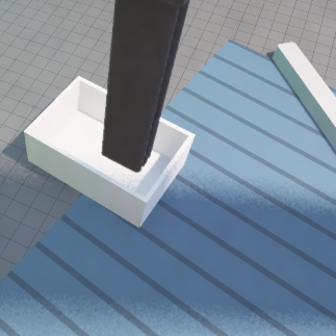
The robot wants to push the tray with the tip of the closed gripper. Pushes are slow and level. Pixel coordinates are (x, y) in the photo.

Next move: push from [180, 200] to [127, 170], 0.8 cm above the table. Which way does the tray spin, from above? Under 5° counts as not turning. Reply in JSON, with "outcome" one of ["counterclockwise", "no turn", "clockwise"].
{"outcome": "no turn"}
